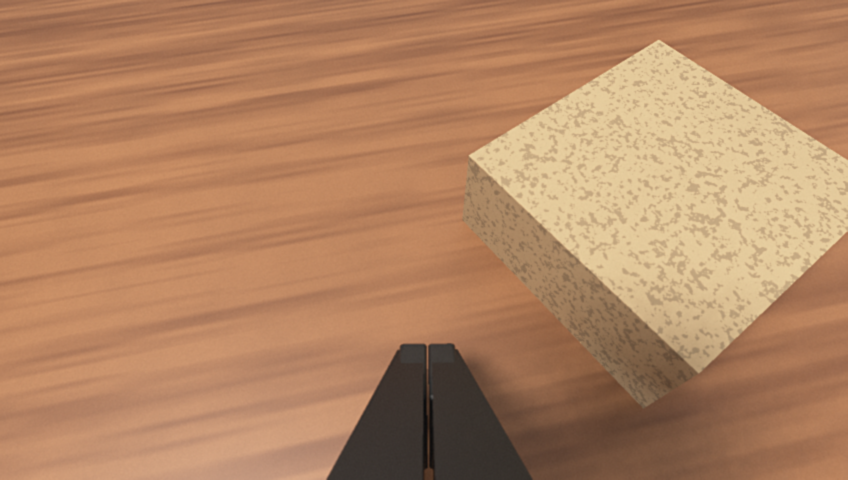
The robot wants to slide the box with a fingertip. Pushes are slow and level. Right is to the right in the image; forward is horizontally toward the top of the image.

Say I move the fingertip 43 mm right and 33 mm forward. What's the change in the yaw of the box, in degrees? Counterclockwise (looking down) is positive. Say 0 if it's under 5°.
0

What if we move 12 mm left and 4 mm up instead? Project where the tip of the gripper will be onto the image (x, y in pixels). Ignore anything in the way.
[377, 371]

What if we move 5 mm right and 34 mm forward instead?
[443, 254]
